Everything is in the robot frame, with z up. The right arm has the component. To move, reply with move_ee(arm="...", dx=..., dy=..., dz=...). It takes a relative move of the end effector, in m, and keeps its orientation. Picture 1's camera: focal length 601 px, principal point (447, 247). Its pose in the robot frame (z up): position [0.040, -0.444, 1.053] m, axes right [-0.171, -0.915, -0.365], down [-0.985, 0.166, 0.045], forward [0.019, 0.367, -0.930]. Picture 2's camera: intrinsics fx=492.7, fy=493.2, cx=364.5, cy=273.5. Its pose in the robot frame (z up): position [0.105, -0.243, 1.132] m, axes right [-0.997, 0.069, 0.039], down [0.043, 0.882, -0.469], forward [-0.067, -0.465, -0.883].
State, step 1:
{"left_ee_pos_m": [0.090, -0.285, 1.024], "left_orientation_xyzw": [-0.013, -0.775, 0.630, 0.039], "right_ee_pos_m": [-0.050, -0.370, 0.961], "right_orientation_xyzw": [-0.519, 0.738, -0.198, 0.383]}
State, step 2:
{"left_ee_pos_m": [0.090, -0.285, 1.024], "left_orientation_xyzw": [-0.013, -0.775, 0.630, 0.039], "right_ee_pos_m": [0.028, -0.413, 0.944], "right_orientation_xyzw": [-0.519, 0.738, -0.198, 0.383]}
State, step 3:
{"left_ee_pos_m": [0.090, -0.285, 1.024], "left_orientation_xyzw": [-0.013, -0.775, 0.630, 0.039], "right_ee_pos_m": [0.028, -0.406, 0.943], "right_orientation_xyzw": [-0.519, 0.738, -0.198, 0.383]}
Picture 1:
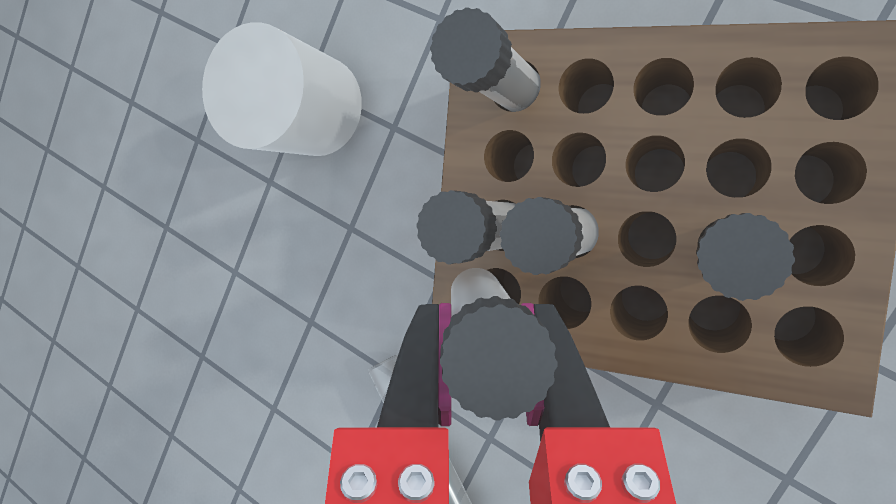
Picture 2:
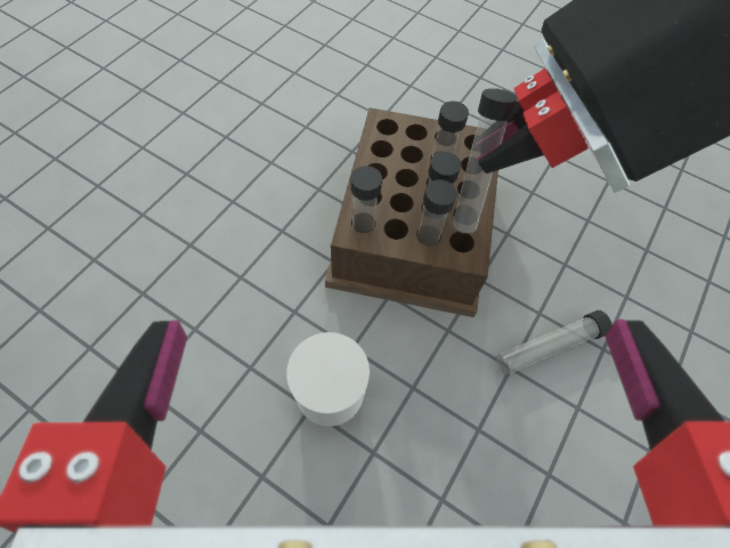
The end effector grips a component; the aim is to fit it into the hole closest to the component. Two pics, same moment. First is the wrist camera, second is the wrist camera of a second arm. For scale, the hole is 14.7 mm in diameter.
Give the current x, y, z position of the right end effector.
[0.028, -0.406, 0.943]

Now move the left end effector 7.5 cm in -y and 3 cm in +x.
move_ee(arm="left", dx=0.030, dy=-0.075, dz=0.000)

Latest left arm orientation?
[-0.013, -0.775, 0.630, 0.039]
